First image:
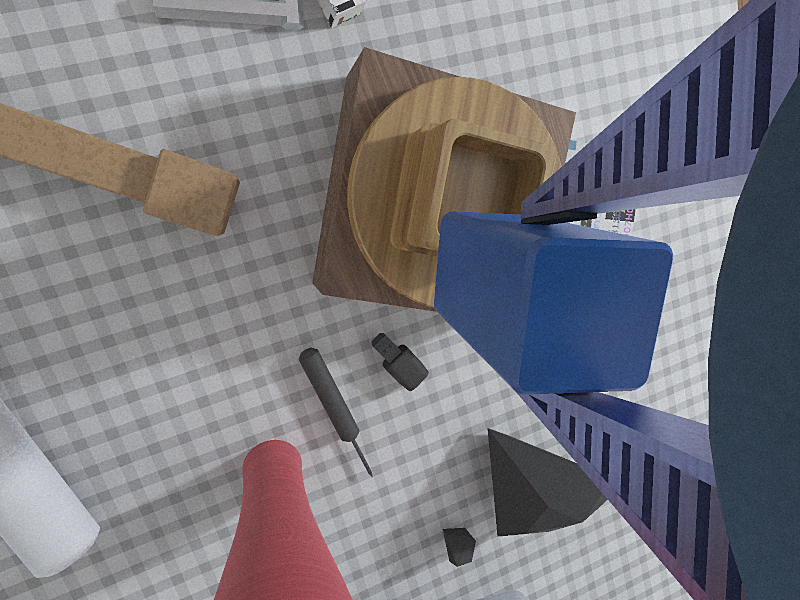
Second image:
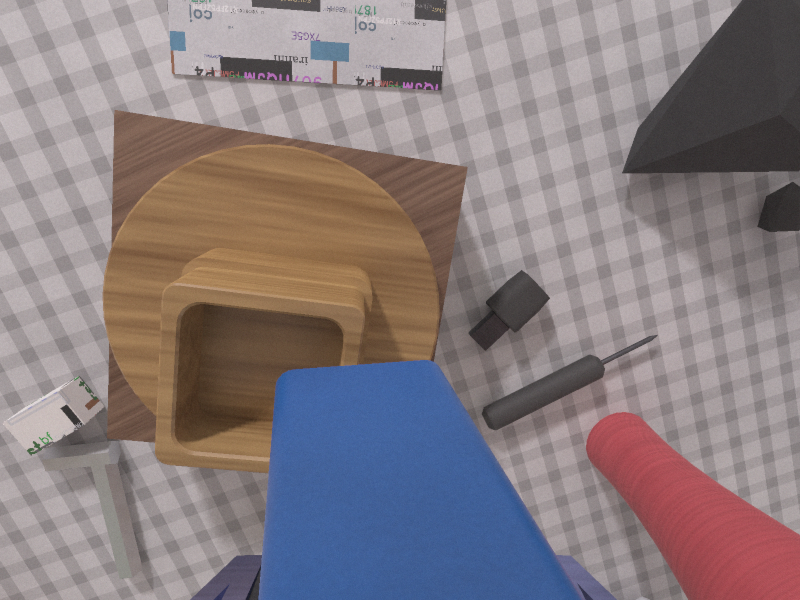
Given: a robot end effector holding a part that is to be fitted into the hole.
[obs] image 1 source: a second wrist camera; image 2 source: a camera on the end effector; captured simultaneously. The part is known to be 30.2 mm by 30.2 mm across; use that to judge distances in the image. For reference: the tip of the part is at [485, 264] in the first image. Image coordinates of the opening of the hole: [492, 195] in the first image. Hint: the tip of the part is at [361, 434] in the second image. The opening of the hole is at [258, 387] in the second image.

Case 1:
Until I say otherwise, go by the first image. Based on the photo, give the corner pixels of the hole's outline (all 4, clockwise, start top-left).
[455, 131], [546, 156], [526, 255], [435, 237]
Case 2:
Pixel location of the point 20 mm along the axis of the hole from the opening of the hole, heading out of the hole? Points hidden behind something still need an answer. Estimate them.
[525, 192]
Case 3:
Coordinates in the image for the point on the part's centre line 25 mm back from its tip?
[522, 283]
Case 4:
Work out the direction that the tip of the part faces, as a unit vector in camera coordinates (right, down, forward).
[-0.20, -0.26, 0.94]
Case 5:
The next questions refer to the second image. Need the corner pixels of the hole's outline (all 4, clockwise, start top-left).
[180, 302], [346, 322], [327, 464], [172, 450]
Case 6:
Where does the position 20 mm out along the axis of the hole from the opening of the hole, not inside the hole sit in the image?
[235, 436]
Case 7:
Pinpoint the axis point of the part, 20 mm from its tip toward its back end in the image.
[376, 505]
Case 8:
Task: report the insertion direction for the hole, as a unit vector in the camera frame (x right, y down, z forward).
[-0.09, -0.24, 0.97]
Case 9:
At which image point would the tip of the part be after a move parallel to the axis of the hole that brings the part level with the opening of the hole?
[360, 410]
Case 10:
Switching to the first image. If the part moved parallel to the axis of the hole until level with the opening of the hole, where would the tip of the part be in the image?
[470, 261]
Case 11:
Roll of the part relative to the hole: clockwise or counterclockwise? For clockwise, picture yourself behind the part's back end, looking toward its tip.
Counterclockwise
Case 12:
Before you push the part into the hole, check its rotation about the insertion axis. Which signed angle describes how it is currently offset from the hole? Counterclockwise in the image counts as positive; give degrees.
+9°
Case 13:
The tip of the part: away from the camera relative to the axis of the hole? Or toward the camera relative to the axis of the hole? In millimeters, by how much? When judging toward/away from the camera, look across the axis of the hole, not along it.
6.1 mm toward
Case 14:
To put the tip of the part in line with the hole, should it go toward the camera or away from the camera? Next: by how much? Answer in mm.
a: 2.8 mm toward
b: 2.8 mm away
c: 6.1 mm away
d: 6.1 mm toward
c
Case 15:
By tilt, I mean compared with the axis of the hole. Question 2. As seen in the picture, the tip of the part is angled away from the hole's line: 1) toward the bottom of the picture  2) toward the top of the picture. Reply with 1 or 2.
2
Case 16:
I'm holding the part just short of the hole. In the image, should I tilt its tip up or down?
Down
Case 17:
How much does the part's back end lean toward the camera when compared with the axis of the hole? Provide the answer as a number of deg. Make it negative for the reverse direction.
4
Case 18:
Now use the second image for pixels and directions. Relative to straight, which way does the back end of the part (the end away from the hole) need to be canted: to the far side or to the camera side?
Camera side
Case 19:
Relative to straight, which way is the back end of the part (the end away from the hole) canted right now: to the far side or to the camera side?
Far side
